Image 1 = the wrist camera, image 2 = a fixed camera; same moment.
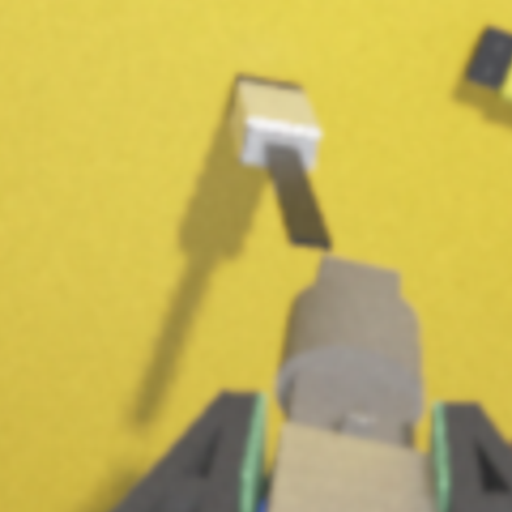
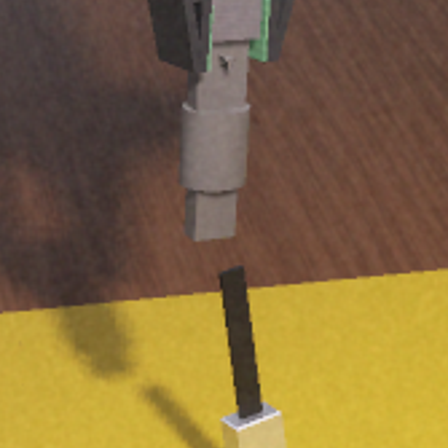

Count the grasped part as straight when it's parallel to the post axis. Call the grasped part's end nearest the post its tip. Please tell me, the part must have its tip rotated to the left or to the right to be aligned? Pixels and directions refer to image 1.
To the left.
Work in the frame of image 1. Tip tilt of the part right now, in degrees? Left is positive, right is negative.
-10°
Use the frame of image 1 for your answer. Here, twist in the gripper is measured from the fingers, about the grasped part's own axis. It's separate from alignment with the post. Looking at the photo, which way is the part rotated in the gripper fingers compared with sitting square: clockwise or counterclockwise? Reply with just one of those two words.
clockwise
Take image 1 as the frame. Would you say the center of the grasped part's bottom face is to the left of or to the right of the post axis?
Right
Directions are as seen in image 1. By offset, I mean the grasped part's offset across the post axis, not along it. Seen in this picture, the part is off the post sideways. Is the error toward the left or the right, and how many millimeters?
Toward the right, 5 mm
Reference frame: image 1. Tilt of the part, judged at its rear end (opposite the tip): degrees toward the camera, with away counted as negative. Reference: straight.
6°
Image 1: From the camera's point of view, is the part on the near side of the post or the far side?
The far side.
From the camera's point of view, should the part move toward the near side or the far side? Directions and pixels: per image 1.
Toward the near side.
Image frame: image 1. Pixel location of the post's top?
[311, 244]
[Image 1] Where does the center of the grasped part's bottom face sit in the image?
[355, 280]
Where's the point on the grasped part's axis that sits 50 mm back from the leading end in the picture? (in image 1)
[347, 449]
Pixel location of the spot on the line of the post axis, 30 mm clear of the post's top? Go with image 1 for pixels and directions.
[339, 331]
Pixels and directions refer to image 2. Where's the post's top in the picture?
[231, 269]
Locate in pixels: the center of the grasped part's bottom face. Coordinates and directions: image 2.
[209, 235]
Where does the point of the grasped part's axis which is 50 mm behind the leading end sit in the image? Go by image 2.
[218, 61]
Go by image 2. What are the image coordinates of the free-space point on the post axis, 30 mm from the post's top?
[218, 172]
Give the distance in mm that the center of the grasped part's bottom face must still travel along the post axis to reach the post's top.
12 mm
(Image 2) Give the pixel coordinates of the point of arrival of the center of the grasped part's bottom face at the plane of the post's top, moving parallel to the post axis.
[214, 276]
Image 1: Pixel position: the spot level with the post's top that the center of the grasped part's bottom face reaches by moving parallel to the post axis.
[343, 247]
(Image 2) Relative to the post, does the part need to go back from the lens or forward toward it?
Back from the lens, 3 mm.
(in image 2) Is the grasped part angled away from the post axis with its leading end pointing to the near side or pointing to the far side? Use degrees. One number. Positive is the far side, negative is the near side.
-5
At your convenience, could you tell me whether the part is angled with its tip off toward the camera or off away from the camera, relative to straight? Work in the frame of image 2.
Toward
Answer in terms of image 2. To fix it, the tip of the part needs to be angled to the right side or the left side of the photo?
It needs to be angled to the right side.
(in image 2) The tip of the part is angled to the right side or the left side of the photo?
It is angled to the left side.
